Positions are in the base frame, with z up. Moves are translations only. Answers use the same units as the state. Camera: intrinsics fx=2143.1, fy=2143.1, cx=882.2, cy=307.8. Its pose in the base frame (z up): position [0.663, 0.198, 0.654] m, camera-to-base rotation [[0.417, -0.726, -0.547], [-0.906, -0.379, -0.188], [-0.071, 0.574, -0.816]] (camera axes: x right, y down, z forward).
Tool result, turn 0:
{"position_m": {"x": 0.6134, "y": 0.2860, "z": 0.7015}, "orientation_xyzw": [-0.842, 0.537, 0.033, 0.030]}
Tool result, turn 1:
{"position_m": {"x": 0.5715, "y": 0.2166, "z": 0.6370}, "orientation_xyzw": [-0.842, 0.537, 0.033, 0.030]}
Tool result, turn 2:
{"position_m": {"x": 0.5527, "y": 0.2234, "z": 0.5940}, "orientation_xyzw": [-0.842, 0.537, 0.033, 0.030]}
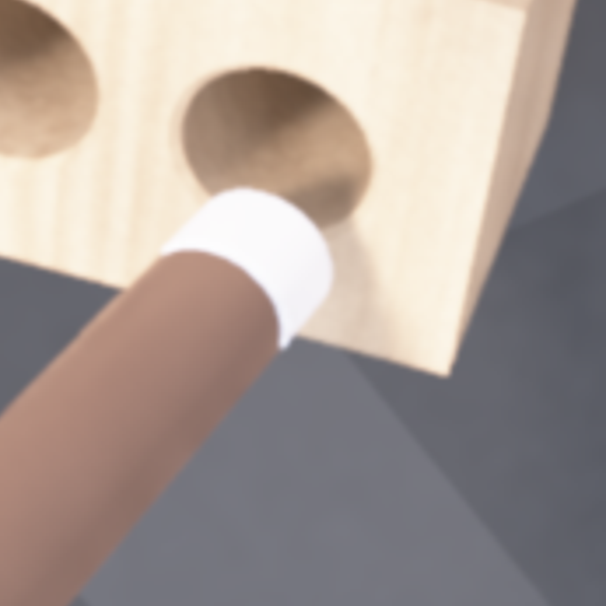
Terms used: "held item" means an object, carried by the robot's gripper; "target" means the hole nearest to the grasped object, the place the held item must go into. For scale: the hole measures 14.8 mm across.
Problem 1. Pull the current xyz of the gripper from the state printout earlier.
{"x": 0.5527, "y": 0.2234, "z": 0.5940}

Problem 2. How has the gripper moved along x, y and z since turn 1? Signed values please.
{"x": -0.0188, "y": 0.0068, "z": -0.0430}

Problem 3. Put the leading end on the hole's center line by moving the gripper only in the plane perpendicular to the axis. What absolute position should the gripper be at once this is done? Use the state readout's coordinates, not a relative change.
{"x": 0.5583, "y": 0.2256, "z": 0.5940}

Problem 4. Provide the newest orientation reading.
[-0.842, 0.537, 0.033, 0.030]
